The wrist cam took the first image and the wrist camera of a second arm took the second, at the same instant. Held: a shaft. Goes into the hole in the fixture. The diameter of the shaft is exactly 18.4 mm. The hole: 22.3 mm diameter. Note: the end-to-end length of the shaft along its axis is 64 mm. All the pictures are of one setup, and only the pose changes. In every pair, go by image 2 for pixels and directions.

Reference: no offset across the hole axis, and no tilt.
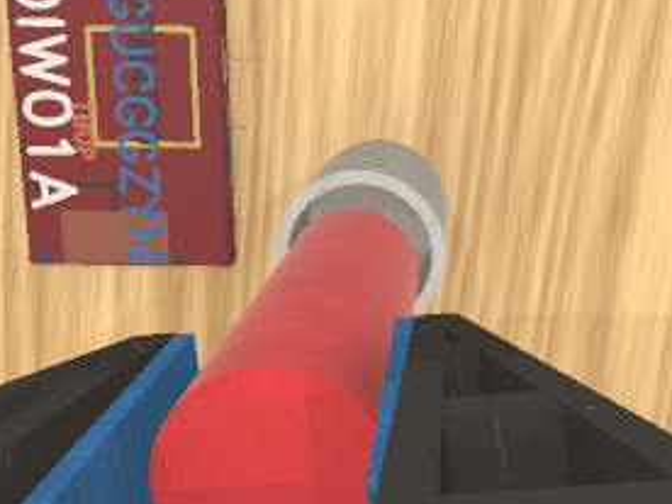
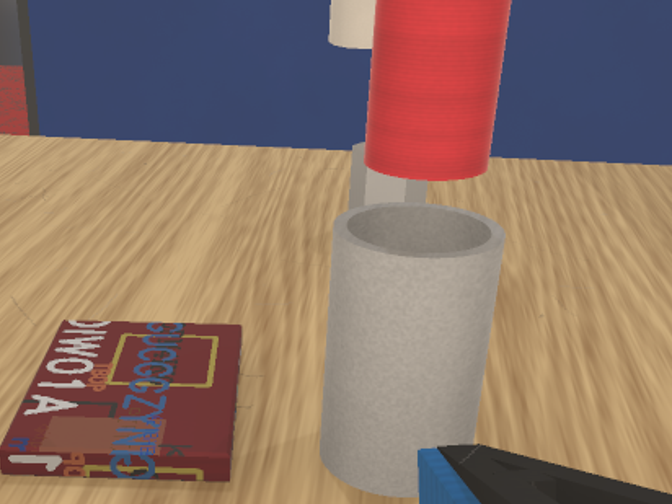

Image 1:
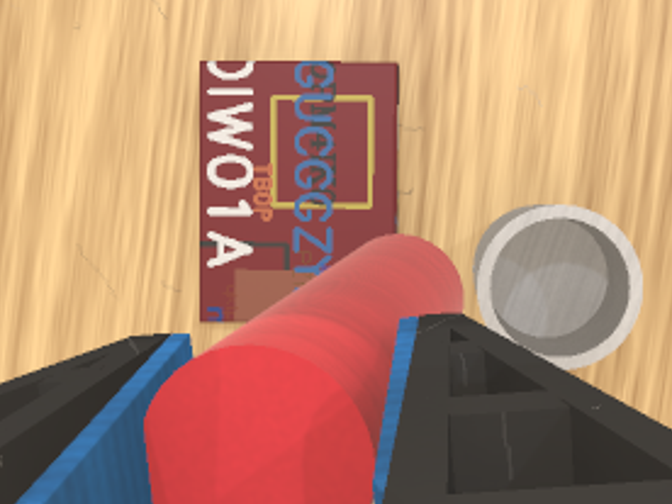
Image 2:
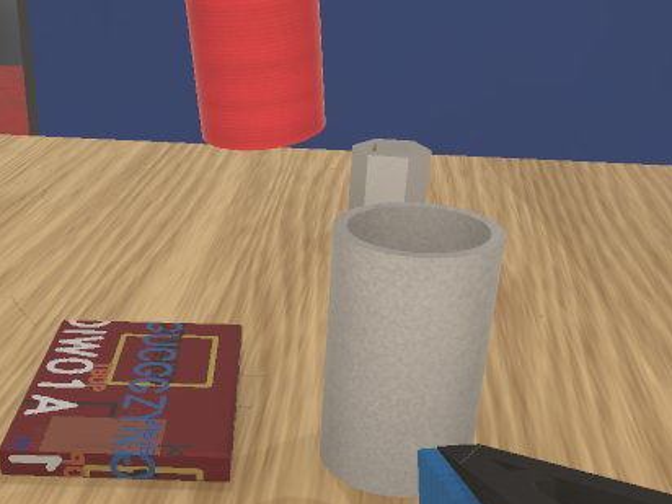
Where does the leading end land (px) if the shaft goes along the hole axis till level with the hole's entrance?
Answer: [261, 225]

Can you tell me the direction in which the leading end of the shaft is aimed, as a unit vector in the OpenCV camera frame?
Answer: [0.11, 0.82, 0.56]

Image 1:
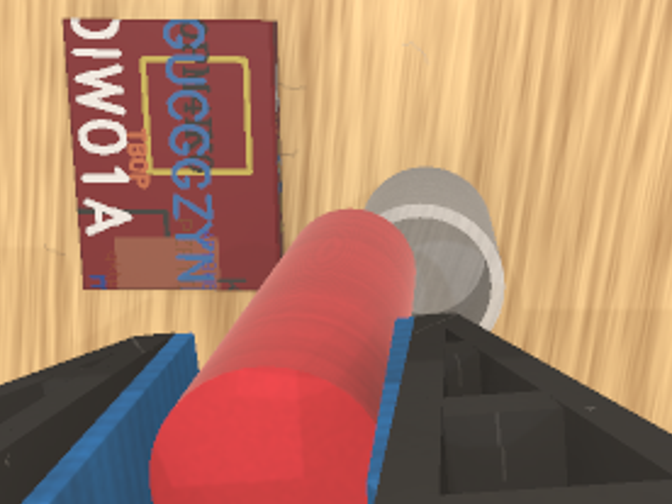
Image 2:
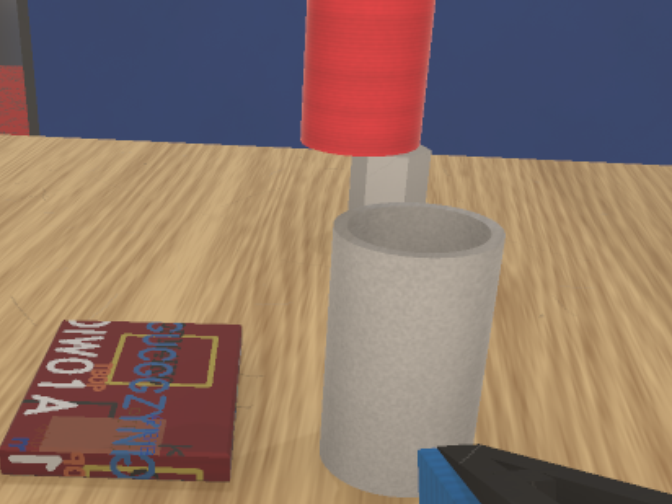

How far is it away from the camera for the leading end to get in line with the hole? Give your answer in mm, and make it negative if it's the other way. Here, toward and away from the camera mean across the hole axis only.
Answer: -4.2

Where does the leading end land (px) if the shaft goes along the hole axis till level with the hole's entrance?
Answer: [354, 215]

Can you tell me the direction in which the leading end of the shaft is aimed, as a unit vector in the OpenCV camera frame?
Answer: [-0.01, 0.88, 0.48]

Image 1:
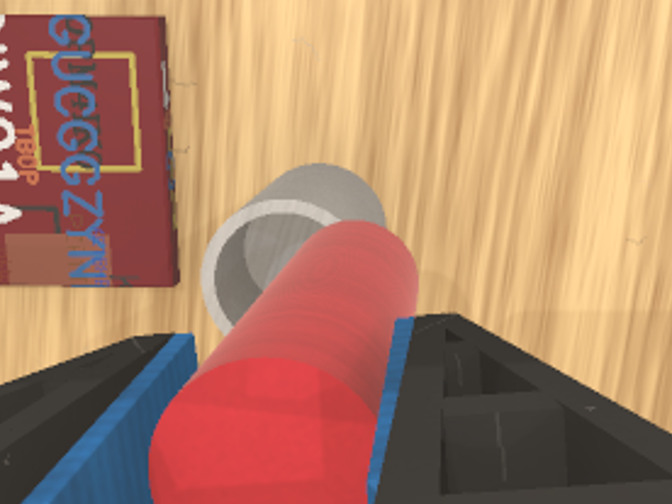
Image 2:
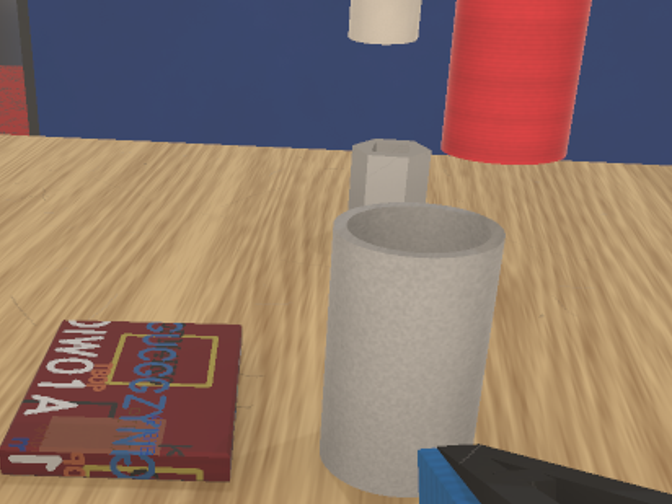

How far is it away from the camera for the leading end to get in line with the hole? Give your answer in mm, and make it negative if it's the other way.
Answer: -5.4

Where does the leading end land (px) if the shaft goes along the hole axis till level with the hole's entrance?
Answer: [491, 223]

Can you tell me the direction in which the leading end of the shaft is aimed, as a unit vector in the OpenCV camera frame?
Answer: [0.00, 0.89, 0.45]
